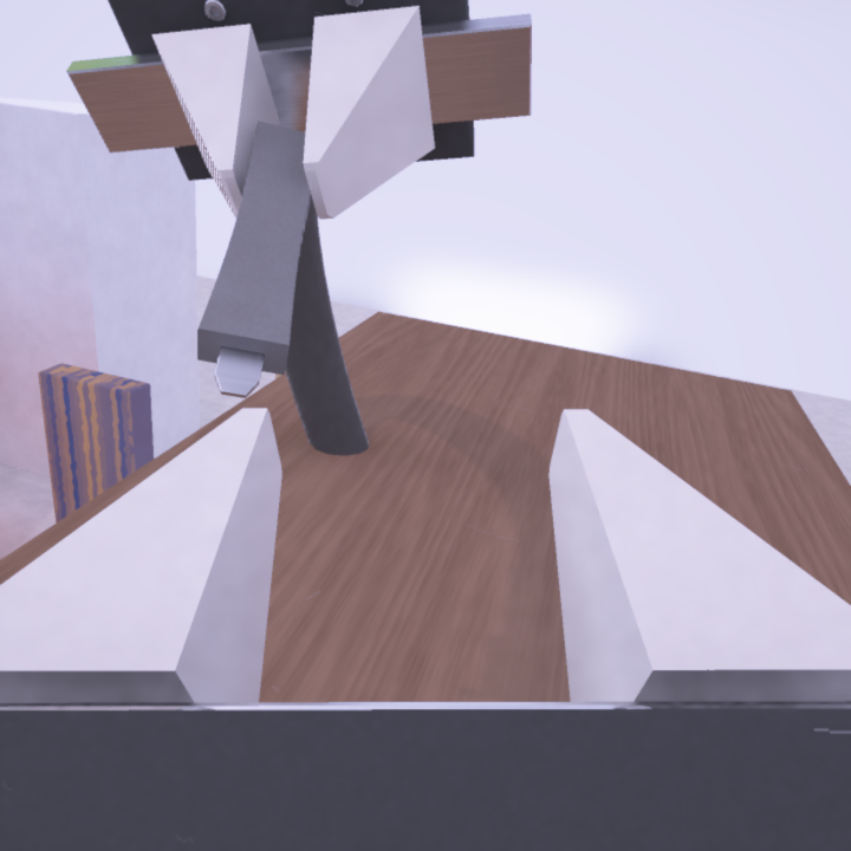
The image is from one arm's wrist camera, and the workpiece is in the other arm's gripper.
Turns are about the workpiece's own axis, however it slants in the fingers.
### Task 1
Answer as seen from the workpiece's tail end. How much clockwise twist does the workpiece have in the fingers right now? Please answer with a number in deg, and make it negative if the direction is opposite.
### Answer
-21

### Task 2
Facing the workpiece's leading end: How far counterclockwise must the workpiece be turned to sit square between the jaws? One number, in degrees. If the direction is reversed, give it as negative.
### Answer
21

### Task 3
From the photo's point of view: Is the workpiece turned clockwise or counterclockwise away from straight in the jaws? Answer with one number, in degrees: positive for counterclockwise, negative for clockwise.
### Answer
-21
